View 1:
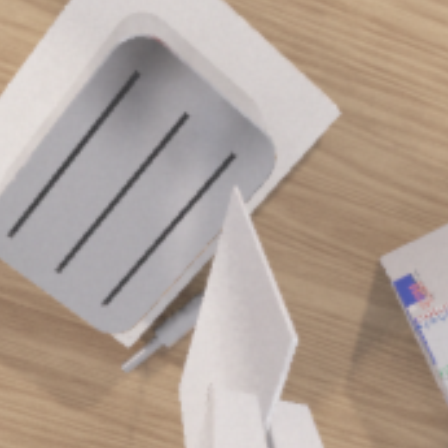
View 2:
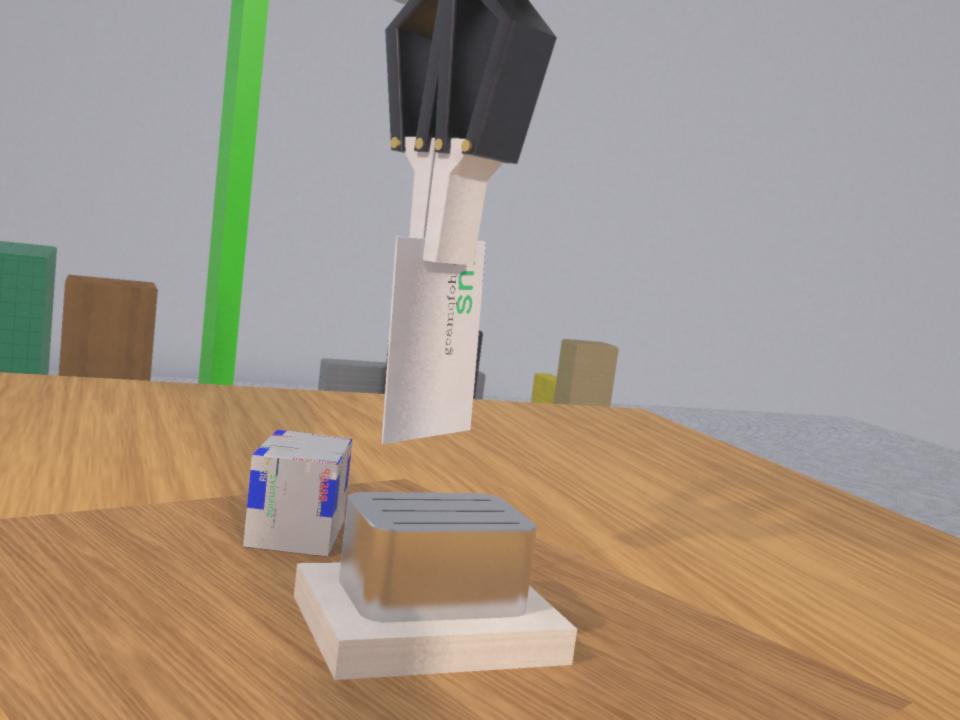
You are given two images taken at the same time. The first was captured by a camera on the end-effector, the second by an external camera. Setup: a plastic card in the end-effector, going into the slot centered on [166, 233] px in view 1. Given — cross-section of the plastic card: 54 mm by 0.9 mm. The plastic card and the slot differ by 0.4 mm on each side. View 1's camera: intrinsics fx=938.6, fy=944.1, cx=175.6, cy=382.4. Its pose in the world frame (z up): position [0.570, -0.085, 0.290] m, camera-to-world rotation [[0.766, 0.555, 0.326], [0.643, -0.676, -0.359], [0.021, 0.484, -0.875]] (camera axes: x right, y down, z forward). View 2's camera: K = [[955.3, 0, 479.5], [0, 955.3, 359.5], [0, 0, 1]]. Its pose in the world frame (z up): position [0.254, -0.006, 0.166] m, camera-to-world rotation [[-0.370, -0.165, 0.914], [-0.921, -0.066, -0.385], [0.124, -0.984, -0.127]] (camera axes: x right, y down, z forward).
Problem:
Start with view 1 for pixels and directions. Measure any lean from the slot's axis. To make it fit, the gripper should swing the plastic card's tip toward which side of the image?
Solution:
Right
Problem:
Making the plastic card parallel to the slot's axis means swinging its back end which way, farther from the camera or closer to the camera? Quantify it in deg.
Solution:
Farther, 2°
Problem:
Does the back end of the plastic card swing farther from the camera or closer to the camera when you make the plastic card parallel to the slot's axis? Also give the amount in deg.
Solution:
Farther, 2°
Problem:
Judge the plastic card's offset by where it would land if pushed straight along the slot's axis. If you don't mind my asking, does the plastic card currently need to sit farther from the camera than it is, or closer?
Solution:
closer
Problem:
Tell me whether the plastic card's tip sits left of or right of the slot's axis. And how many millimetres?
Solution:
Right, 9.2 mm
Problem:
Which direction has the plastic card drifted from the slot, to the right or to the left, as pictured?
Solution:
It has drifted to the right.
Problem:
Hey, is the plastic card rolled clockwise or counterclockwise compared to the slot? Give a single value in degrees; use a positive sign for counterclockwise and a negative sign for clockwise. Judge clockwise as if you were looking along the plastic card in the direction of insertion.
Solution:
26
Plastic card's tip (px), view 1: (206, 292)
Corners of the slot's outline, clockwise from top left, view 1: (230, 153), (235, 158), (106, 306), (101, 302)
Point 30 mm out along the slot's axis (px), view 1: (167, 277)
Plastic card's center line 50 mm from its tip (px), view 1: (226, 385)
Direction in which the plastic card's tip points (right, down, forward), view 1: [-0.05, -0.46, 0.89]
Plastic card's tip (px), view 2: (428, 436)
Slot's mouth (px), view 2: (433, 499)
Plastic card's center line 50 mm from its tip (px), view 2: (436, 323)
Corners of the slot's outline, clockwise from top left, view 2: (372, 498), (489, 499), (490, 500), (373, 499)
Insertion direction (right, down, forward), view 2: [-0.12, 0.98, 0.13]
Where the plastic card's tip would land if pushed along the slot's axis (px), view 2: (421, 491)
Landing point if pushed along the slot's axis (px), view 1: (202, 254)
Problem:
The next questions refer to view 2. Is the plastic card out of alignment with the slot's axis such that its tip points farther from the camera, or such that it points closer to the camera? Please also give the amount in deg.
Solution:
Farther, 1°
